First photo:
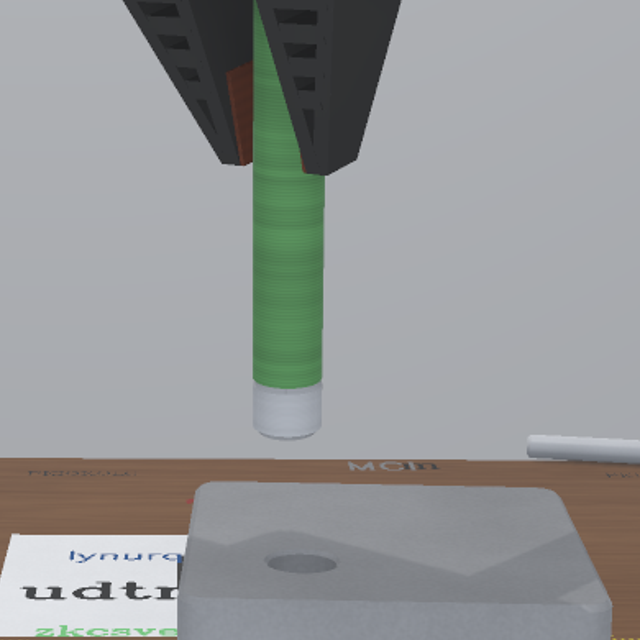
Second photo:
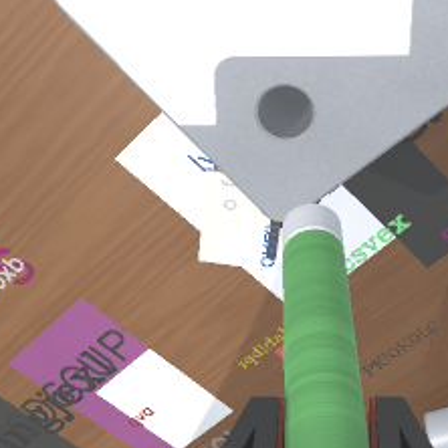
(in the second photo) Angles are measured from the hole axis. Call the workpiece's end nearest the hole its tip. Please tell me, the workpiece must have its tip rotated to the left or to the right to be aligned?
To the right.
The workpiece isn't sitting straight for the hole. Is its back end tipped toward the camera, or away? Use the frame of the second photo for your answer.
Away
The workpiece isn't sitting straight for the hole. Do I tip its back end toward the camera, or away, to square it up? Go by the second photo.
Toward
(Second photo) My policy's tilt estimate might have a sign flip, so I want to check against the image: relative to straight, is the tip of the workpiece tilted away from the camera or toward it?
The tip is tilted toward the camera.
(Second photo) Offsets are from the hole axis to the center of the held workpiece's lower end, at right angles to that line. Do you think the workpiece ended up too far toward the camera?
No
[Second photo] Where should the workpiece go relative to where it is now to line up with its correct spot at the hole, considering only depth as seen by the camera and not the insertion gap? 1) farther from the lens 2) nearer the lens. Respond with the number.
2
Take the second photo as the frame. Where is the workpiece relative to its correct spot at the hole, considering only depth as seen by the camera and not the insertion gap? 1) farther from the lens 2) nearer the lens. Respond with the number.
1
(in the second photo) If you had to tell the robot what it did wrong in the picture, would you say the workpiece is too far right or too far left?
I'd say it's too far right.
